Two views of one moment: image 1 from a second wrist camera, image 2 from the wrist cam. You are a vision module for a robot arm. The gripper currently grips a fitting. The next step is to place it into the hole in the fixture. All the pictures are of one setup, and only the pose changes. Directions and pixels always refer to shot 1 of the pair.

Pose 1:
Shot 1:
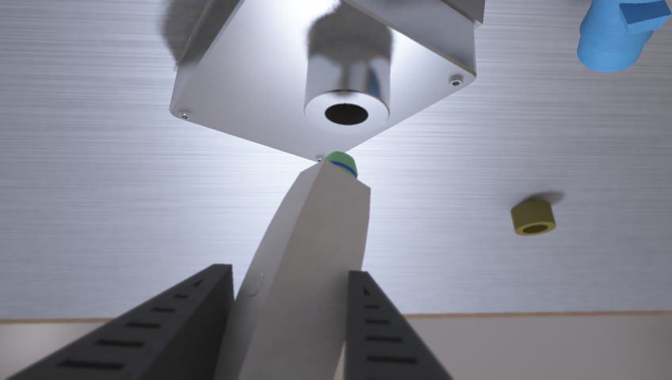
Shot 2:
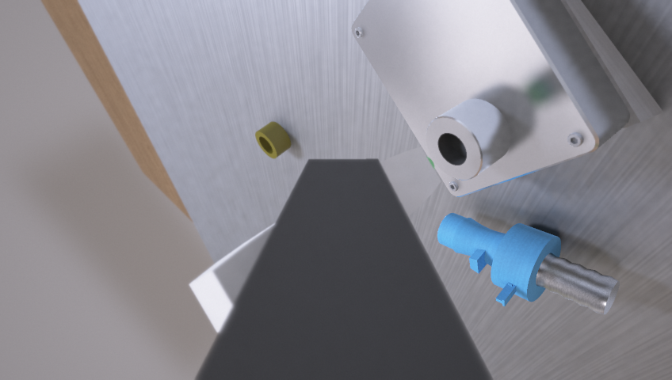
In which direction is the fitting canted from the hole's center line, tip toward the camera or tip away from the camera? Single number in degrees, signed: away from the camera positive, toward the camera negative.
+8

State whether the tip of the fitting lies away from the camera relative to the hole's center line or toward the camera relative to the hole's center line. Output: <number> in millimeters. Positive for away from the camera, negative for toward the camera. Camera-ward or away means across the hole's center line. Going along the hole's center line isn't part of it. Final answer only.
0.0

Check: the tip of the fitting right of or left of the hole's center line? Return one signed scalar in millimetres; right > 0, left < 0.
-0.6
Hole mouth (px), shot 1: [346, 114]
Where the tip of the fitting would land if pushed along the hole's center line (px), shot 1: [344, 114]

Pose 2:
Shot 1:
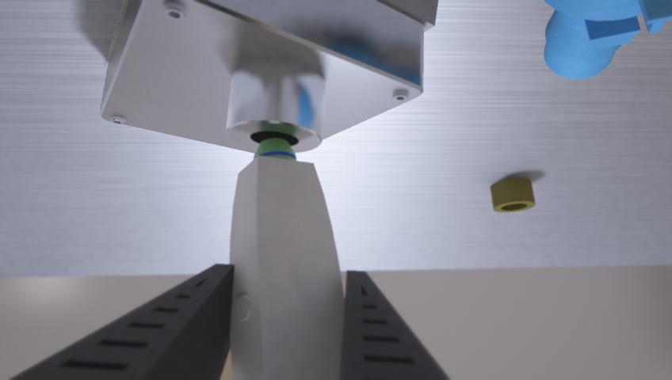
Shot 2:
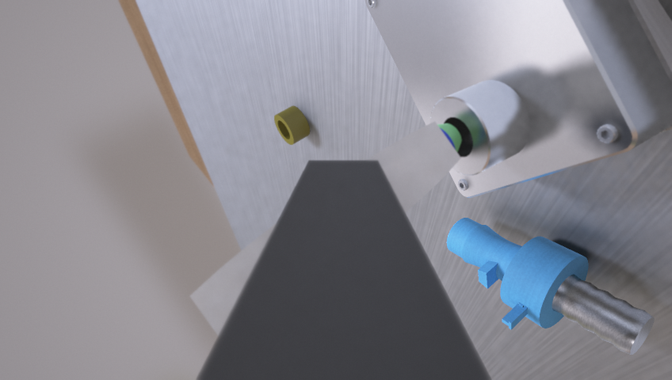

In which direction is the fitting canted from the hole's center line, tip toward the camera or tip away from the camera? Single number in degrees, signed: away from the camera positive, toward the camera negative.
+7

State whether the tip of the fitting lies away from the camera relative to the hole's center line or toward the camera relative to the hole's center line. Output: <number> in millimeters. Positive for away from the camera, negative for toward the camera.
+1.5

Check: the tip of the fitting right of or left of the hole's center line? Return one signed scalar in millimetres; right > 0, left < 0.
-0.1
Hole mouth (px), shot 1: [274, 139]
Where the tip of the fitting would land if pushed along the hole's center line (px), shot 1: [274, 141]

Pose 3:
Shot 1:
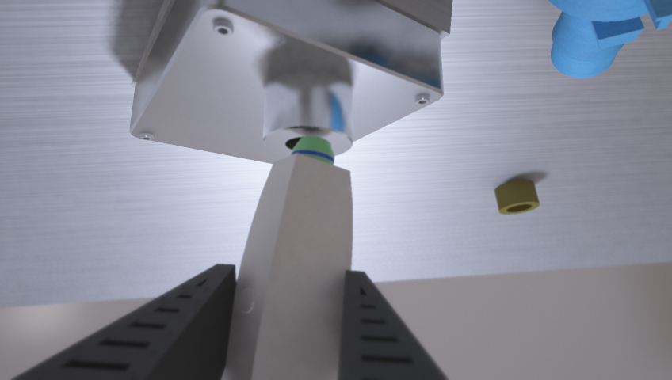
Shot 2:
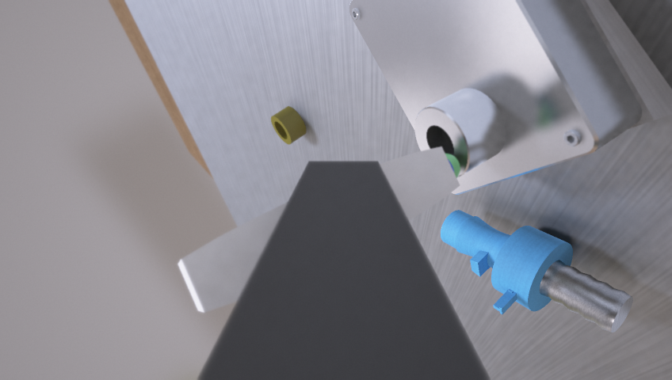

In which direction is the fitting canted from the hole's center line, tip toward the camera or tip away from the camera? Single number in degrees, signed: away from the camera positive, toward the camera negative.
-1

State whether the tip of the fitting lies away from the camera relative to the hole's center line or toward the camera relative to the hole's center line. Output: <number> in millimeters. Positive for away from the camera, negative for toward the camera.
-7.6

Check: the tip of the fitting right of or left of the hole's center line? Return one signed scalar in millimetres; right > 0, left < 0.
+1.8
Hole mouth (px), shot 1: [308, 145]
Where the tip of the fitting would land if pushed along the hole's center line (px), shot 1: [315, 134]

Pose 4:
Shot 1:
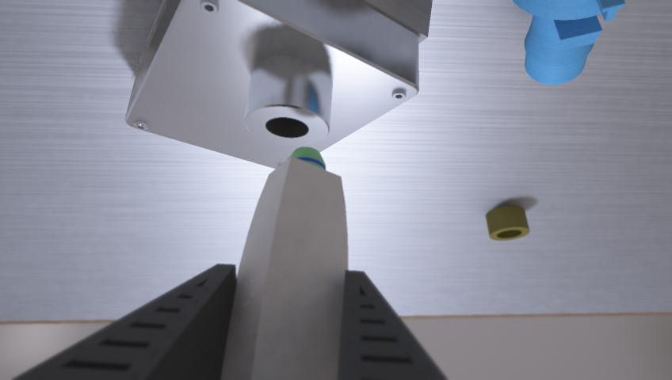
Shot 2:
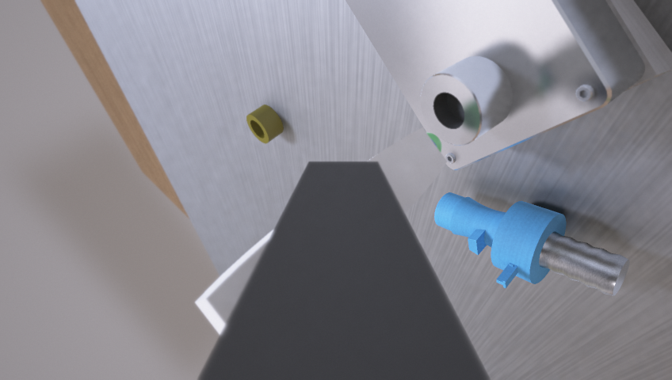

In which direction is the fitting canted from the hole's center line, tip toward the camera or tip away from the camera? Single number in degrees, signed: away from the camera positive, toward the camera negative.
+7

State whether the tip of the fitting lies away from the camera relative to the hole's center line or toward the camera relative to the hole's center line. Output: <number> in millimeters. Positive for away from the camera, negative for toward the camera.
-3.3

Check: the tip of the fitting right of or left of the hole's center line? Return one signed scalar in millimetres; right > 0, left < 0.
+6.1
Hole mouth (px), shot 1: [287, 128]
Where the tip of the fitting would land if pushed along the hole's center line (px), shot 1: [309, 124]

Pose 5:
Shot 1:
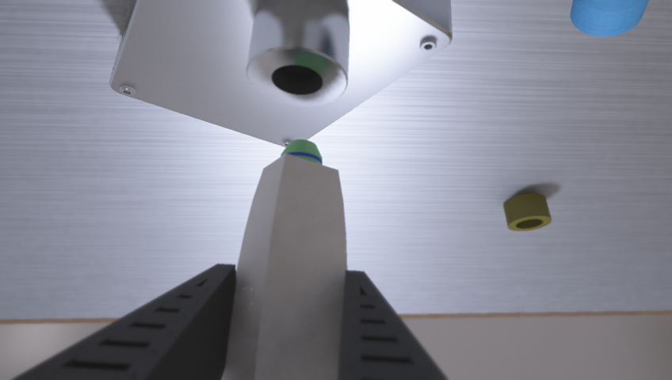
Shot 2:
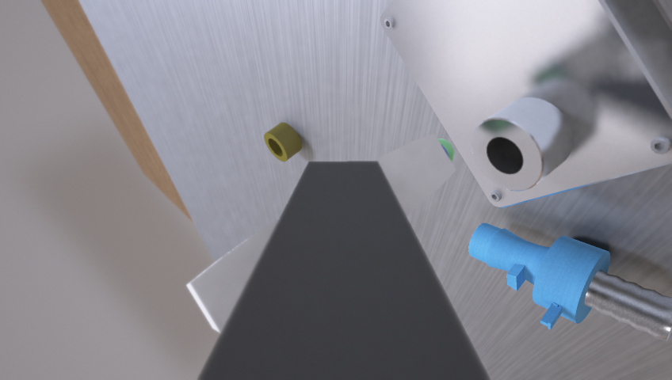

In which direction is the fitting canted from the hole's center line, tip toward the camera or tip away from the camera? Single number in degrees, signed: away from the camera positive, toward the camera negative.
0

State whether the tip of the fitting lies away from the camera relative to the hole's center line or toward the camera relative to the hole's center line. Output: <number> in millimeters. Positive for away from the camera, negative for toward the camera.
+13.1

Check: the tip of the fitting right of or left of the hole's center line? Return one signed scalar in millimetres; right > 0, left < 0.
+2.8
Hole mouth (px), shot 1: [297, 80]
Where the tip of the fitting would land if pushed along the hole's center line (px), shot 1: [305, 110]

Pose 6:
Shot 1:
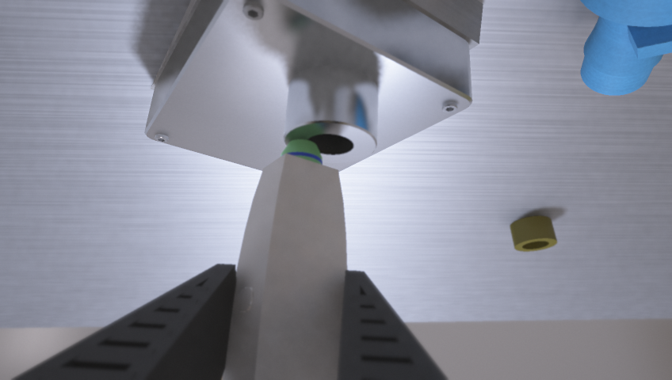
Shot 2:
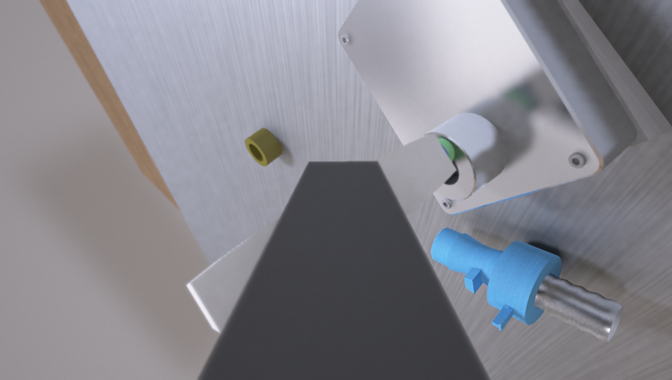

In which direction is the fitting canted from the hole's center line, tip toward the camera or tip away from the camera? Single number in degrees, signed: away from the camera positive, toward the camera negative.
0

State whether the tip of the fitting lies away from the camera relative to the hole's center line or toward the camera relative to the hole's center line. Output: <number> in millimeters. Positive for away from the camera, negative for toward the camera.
+1.5

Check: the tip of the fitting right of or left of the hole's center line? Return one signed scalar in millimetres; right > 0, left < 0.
-6.9
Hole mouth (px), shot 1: [330, 144]
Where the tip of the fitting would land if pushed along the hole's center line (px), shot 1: [302, 145]
